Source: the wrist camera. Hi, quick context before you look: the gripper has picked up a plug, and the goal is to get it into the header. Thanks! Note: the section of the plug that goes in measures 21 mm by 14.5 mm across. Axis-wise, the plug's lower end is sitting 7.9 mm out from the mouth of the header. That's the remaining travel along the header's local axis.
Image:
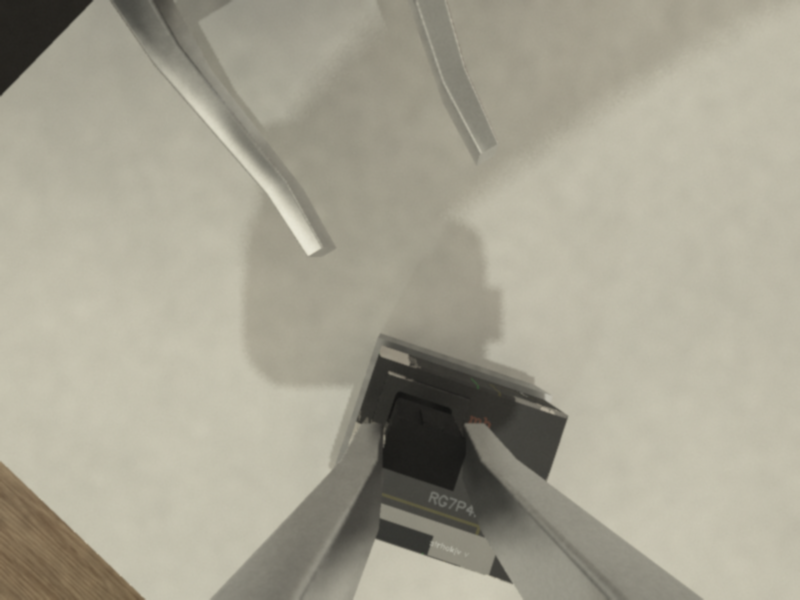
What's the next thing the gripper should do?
It's lined up and straight, so guide it straight in.
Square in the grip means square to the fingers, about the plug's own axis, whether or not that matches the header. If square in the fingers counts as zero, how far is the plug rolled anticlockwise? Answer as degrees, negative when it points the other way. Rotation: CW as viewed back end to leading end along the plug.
-19
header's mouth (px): (418, 419)
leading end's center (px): (419, 426)
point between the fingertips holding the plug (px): (422, 452)
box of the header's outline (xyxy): [383, 390, 453, 448]
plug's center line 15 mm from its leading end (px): (422, 441)
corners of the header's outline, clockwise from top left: (397, 390), (453, 409), (440, 448), (383, 429)
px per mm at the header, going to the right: 2.7
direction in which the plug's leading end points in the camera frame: [0.00, 0.00, 1.00]
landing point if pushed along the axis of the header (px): (418, 419)
